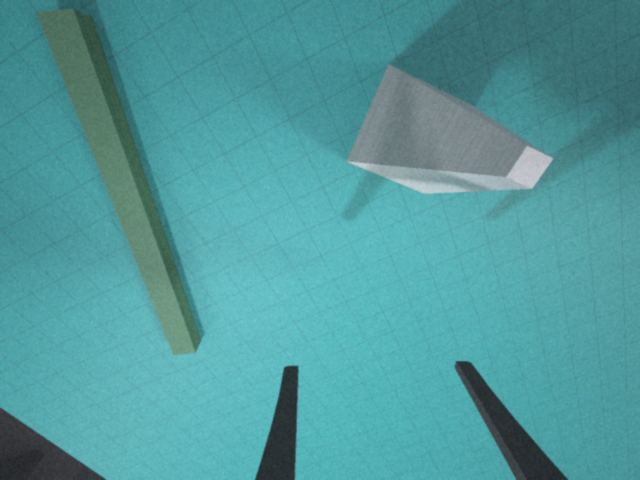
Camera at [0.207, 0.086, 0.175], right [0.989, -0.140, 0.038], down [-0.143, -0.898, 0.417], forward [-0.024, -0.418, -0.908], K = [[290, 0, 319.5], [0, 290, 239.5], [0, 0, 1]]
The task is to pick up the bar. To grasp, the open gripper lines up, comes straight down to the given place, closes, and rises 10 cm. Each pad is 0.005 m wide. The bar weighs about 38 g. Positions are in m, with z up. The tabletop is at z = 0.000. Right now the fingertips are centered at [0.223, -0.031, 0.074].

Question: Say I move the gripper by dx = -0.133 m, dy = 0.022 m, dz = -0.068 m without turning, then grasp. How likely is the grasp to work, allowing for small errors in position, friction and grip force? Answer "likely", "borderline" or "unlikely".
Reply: likely
